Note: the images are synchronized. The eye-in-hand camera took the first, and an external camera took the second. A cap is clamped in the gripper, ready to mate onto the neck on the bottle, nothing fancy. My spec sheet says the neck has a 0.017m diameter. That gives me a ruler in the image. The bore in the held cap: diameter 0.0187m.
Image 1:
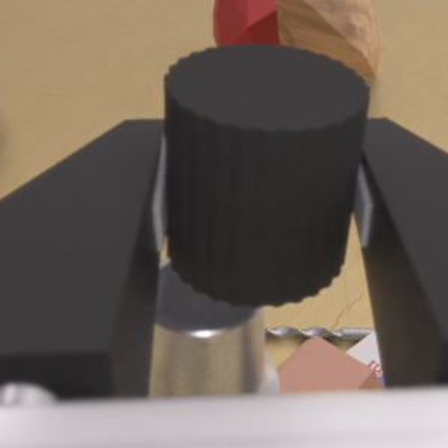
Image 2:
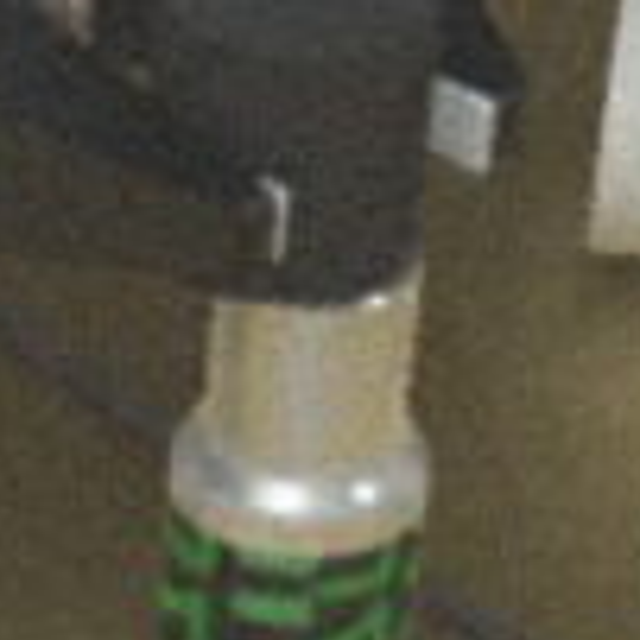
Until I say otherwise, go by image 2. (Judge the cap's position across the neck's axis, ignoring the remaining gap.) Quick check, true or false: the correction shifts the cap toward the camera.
False

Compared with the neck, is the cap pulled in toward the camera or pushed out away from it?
Pulled in

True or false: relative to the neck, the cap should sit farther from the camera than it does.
True

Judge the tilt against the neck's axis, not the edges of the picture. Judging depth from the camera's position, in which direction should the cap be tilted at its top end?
Away from the camera's position

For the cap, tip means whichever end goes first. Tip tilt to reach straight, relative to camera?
2.4° toward the camera.

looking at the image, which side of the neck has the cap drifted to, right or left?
left

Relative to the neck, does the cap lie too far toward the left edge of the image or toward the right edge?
It lies too far toward the left edge.

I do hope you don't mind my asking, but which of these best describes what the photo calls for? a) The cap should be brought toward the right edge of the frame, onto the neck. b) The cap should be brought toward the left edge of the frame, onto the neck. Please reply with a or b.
a
